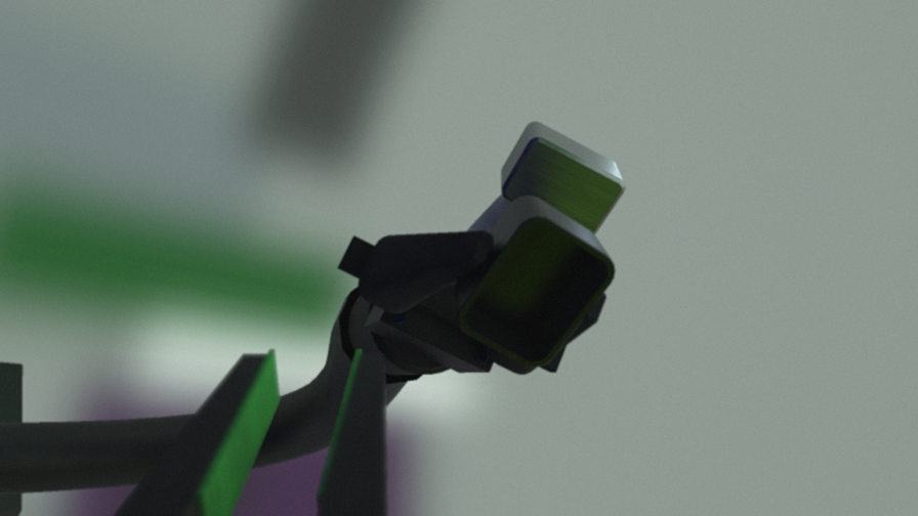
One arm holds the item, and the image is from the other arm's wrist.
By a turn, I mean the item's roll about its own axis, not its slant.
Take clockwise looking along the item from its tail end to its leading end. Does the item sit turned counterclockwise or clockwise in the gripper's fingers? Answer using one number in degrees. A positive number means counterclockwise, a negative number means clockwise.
5
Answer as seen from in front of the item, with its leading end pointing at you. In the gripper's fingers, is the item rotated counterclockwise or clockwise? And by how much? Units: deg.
5 degrees clockwise
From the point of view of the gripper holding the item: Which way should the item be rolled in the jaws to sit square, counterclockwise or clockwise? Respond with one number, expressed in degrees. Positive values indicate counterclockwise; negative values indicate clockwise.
-5
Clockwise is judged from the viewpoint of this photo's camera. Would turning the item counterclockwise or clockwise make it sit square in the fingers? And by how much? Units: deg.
5 degrees counterclockwise
